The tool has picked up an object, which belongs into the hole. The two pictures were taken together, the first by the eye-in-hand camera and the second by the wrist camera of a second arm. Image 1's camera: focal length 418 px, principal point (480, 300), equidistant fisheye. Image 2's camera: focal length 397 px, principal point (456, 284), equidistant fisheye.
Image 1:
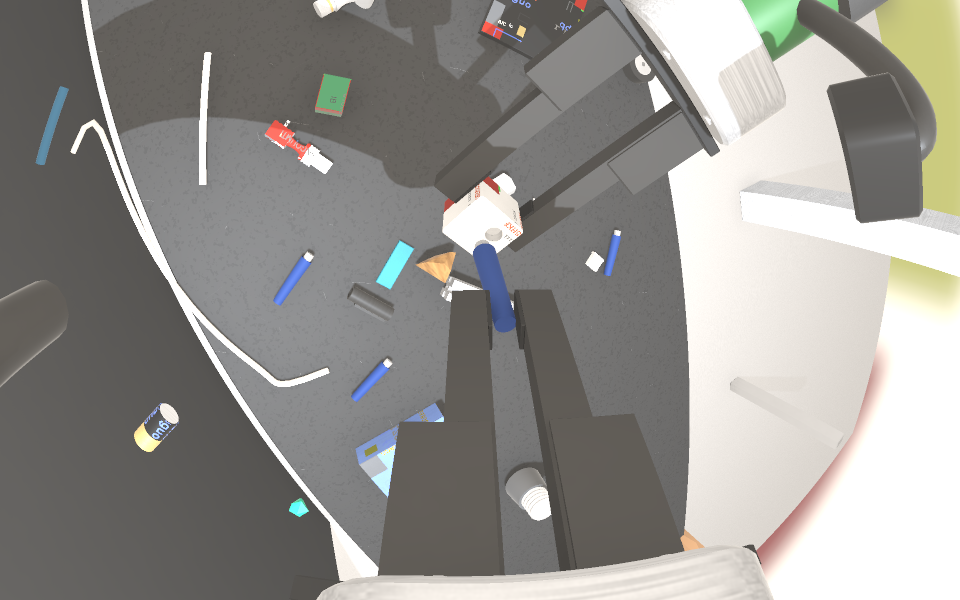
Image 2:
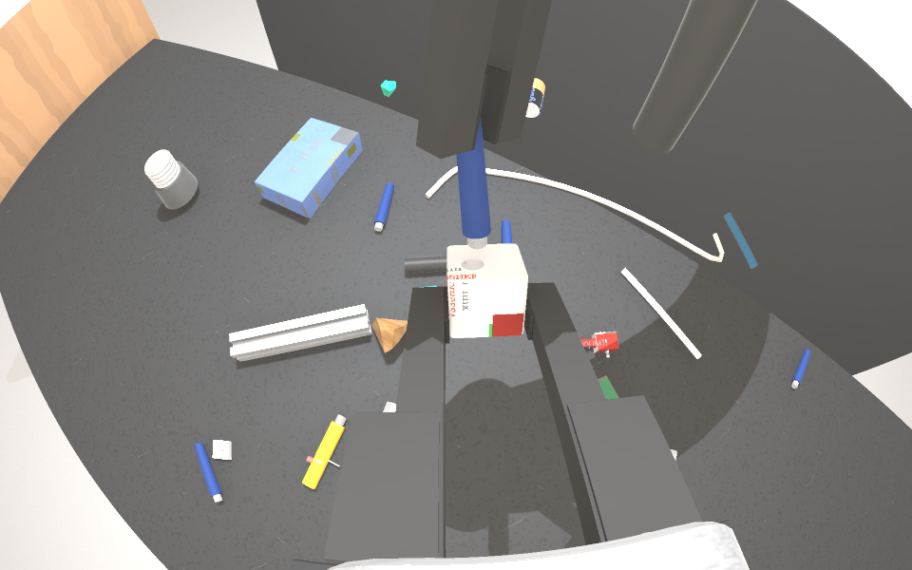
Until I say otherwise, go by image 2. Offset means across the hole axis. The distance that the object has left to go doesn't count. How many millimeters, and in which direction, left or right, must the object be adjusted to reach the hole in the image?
1.9 mm, left
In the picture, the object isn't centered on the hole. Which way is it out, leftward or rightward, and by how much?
Rightward, 1.9 mm
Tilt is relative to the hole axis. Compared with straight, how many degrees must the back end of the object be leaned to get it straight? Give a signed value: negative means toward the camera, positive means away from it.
+8°
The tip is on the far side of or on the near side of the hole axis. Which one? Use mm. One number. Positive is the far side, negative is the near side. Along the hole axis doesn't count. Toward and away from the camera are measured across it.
6.0
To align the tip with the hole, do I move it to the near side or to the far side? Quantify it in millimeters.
near side, 6.0 mm
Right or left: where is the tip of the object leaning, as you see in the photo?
right
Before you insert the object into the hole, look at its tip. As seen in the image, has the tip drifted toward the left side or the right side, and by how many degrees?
The right side, 4 degrees
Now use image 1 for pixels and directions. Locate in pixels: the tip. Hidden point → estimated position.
(482, 245)
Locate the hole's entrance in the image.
(493, 234)
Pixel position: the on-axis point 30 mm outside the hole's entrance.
(497, 276)
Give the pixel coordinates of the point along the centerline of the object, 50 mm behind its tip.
(504, 320)
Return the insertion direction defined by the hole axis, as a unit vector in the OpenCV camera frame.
[-0.03, -0.70, 0.72]
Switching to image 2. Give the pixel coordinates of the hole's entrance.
(472, 264)
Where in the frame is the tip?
(477, 243)
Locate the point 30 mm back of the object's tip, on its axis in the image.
(471, 171)
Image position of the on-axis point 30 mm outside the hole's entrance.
(471, 187)
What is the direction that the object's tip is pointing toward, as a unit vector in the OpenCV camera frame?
[0.10, 0.76, 0.65]
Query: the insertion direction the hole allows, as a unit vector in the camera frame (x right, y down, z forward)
[0.03, 0.84, 0.55]
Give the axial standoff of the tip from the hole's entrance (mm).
5.5 mm
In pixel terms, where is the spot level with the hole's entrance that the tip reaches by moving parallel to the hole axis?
(477, 256)
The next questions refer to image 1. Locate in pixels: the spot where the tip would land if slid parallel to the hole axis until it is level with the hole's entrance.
(481, 239)
